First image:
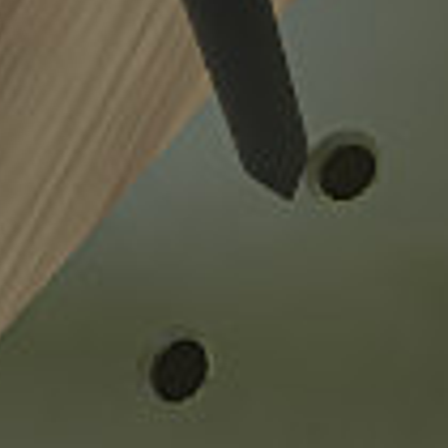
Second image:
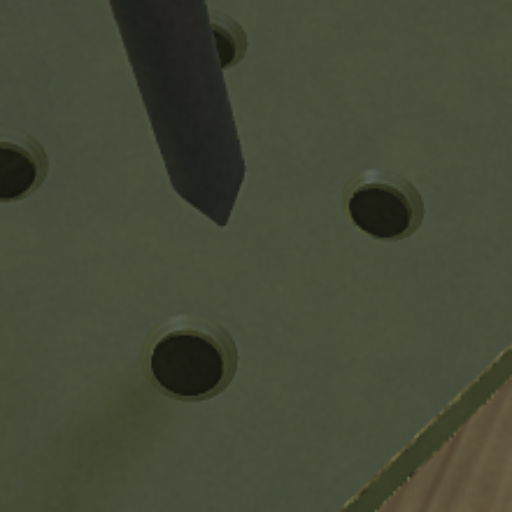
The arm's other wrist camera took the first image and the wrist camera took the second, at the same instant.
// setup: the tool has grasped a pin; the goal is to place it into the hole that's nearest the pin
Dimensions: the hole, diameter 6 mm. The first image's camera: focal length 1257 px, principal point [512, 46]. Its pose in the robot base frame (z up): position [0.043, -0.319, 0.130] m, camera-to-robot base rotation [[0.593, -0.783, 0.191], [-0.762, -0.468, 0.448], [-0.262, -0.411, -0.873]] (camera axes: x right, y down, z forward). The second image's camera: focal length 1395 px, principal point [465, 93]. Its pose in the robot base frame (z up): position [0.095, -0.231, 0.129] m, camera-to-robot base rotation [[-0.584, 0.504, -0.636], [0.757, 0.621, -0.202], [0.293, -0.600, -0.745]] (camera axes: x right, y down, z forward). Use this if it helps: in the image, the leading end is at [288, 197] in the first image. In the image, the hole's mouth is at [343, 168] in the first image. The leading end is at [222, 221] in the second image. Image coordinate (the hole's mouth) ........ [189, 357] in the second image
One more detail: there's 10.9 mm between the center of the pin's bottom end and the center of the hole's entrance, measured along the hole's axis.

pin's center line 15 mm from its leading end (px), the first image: [262, 112]
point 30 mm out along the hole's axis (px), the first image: [191, 37]
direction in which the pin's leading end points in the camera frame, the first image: [-0.02, 0.53, 0.85]
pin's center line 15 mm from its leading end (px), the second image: [194, 124]
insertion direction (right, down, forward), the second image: [-0.29, 0.60, 0.74]
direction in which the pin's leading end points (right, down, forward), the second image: [-0.02, 0.53, 0.85]
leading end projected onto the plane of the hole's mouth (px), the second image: [201, 289]
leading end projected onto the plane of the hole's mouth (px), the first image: [337, 232]

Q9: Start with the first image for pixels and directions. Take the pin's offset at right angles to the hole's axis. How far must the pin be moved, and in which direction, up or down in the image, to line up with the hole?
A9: 6.4 mm up

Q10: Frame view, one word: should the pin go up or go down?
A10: up

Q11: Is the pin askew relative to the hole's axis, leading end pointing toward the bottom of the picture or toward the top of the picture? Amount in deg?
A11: down, 7°

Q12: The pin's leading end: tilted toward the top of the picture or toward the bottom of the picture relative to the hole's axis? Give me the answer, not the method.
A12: down

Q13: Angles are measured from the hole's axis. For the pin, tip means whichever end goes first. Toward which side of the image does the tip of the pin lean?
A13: Left

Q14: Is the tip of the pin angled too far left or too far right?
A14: Too far left
